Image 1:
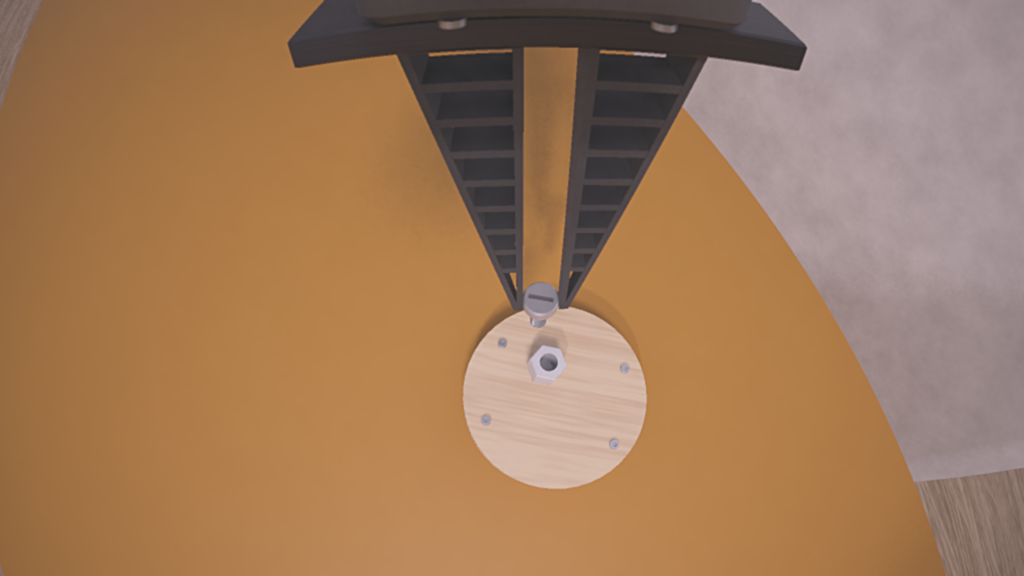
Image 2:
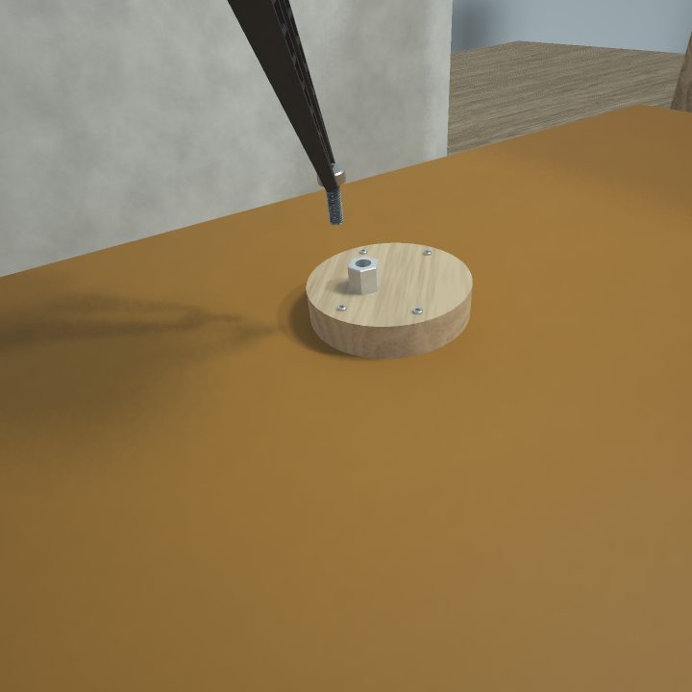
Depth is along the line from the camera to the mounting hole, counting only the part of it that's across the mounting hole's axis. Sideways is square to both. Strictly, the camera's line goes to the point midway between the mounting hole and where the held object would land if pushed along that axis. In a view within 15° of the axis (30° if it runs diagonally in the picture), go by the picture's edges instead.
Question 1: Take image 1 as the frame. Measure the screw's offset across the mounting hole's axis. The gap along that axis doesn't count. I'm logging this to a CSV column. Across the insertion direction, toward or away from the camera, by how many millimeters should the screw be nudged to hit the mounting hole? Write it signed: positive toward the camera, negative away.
4.4
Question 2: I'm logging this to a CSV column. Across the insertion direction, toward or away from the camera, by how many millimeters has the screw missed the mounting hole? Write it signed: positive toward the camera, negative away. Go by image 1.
-4.4
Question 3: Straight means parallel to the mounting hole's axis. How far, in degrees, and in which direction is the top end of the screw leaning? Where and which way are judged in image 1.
5° to the left
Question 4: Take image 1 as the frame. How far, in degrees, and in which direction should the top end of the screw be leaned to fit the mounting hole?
5° to the right
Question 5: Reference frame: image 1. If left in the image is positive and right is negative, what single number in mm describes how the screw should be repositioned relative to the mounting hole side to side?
-11.5 mm
